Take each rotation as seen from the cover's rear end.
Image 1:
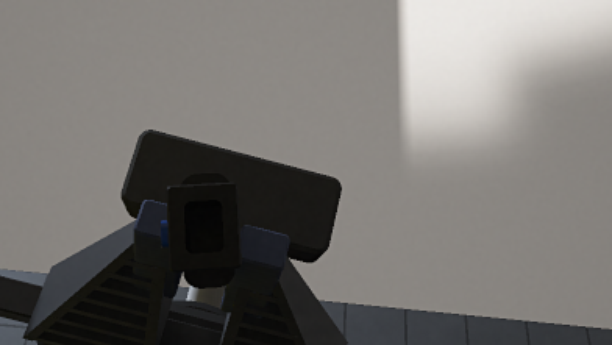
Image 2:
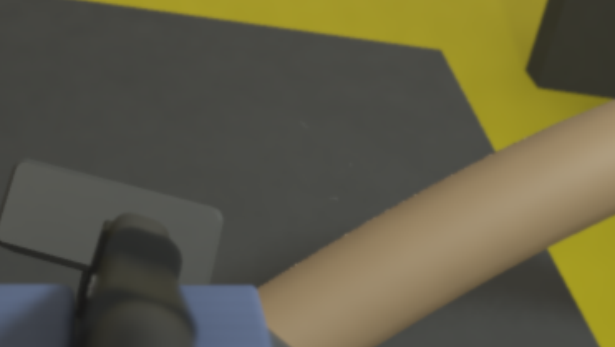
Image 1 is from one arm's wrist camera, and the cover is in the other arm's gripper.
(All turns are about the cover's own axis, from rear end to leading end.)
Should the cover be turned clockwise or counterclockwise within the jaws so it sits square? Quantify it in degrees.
counterclockwise, 18°
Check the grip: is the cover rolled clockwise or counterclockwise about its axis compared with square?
clockwise
